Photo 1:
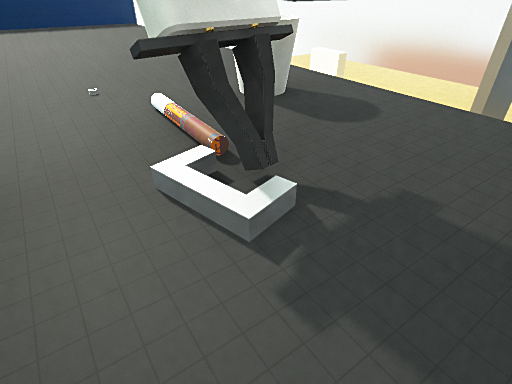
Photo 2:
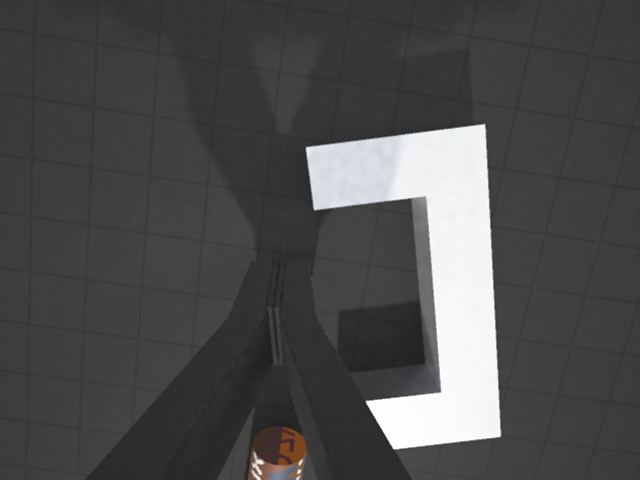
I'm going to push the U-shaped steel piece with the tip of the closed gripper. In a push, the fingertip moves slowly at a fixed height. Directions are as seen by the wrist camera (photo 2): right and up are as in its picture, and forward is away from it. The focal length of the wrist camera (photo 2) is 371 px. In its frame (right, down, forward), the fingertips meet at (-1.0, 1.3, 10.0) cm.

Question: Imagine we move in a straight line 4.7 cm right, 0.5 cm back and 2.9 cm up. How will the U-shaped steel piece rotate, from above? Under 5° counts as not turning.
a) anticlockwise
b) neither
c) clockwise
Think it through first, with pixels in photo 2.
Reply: The push goes from (281, 289) to (464, 177).
In photo 2, it goes mostly right.
The center of mass is at (422, 290).
The push's line passes above the center of mass.
Pushing right, above the center of mass, turns it clockwise.
Answer: c

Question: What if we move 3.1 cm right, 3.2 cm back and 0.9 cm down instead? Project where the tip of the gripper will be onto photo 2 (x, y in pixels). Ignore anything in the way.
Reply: (430, 362)

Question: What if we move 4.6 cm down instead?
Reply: (281, 457)
